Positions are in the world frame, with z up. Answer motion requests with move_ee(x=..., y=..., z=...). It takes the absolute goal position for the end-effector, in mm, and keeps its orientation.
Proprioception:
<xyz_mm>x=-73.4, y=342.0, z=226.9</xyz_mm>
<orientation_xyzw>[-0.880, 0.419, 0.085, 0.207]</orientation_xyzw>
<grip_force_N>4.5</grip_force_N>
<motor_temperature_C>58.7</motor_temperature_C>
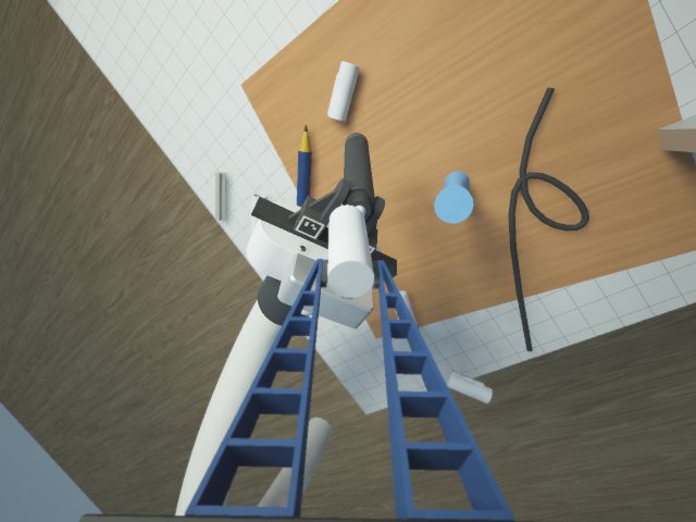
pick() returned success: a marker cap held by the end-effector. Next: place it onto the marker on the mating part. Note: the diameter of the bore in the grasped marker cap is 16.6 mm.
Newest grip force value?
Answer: 4.5 N
